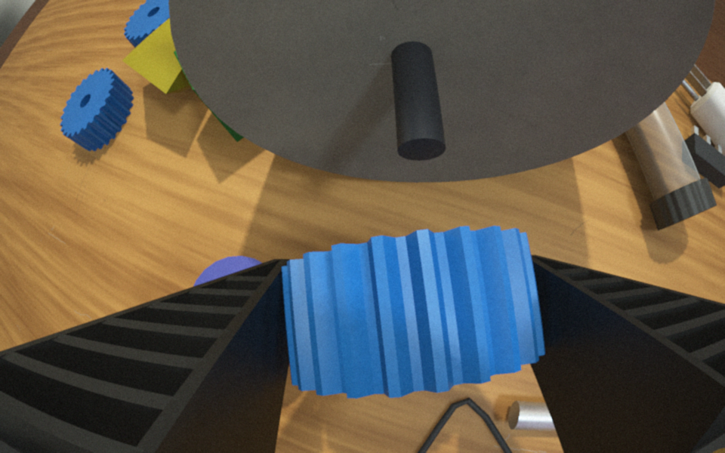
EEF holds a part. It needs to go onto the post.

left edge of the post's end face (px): [397, 151]
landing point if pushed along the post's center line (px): [401, 175]
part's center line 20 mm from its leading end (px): [417, 354]
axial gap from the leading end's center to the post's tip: 19.4 mm

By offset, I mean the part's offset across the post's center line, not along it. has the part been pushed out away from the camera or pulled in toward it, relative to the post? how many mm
pushed out away from the camera, 12.0 mm

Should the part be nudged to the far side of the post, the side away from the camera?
No
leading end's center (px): [405, 260]
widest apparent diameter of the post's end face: 48 px
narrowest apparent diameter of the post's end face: 22 px

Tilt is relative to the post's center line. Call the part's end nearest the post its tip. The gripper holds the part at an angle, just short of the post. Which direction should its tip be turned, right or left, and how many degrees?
Right, 5 degrees

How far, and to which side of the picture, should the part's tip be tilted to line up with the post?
5° to the right
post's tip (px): [421, 150]
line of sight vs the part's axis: 81°
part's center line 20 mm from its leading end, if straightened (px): [407, 355]
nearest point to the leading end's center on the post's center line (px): [428, 248]
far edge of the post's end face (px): [421, 160]
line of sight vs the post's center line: 63°
